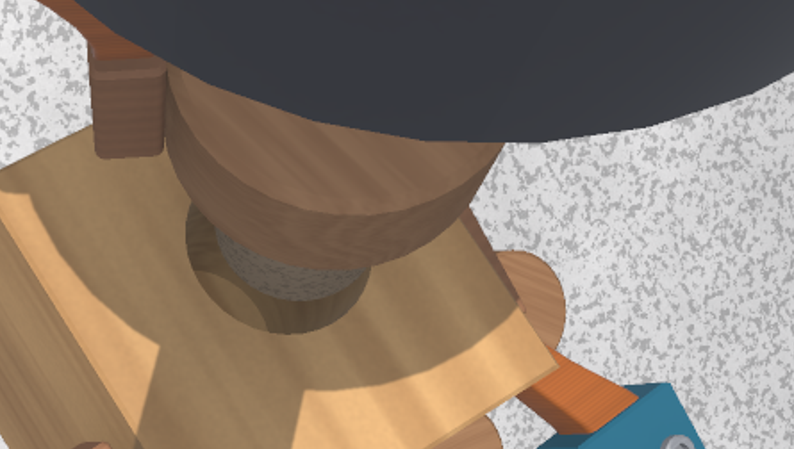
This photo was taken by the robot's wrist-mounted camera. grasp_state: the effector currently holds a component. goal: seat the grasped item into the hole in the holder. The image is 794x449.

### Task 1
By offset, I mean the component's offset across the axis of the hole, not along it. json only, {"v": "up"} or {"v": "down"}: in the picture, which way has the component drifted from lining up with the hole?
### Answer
{"v": "down"}
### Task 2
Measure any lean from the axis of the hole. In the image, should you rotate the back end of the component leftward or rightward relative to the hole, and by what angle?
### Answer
Rightward, 12°
